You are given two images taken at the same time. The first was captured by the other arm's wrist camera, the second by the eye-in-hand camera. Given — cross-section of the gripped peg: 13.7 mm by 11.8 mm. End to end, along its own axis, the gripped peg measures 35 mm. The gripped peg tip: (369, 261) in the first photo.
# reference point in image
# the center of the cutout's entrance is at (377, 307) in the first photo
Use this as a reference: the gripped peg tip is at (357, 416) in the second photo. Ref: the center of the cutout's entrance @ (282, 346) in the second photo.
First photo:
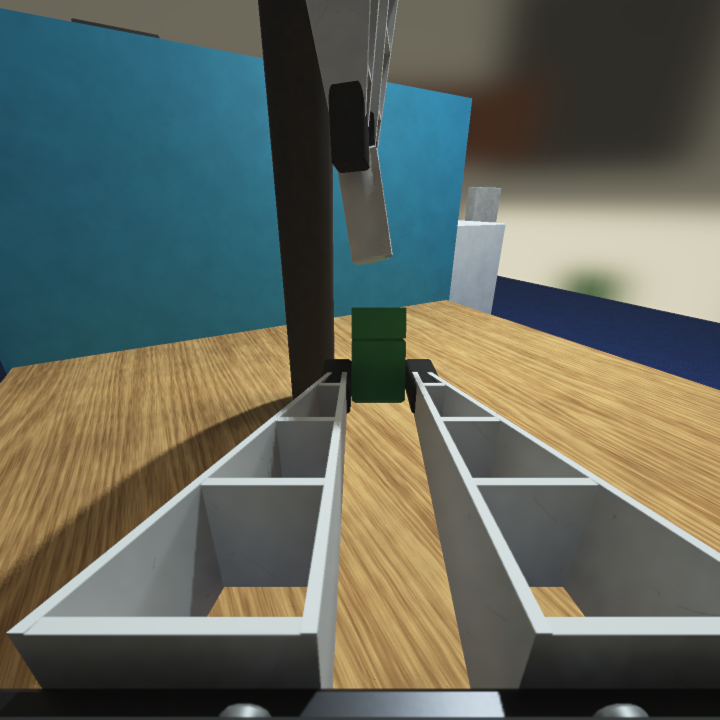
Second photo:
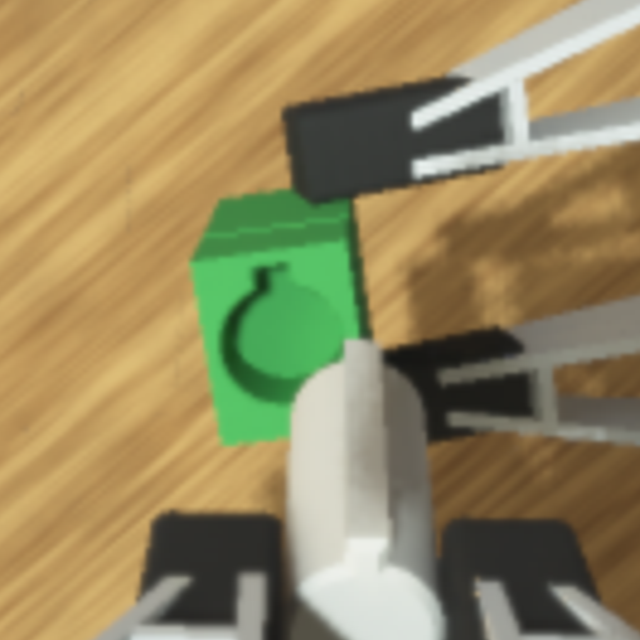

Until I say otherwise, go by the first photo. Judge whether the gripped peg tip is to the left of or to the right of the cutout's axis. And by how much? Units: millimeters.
3.0 mm left
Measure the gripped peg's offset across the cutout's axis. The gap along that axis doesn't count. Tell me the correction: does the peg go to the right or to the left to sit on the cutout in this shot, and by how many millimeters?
To the right, 3.0 millimeters
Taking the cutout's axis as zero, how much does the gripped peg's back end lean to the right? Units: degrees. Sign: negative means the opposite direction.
-9.3
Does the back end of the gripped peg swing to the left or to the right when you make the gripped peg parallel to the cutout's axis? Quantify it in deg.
9.3° right
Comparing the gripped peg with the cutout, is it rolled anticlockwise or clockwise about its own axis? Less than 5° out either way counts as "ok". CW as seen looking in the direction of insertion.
clockwise
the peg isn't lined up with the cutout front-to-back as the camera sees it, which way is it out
forward, toward the camera
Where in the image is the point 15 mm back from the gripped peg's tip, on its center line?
(362, 215)
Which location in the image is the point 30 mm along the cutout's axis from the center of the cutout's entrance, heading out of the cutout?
(378, 221)
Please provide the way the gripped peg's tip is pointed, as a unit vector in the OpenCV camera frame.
[0.16, 0.98, 0.15]
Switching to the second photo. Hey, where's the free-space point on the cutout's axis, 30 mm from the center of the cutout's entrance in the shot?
(261, 444)
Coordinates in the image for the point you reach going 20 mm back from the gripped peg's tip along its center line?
(360, 530)
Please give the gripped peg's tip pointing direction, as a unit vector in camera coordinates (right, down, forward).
[0.05, -0.50, 0.87]
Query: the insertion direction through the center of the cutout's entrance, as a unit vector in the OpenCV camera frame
[0.08, -0.35, 0.93]
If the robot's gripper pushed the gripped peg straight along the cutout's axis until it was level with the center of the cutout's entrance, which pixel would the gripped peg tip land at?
(359, 368)
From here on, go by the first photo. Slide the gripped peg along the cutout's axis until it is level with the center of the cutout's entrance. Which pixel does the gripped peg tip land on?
(369, 307)
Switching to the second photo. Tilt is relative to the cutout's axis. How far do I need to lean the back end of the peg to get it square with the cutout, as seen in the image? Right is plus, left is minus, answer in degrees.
-2.5°
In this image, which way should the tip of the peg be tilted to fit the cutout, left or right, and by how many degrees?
Right, 2.5 degrees
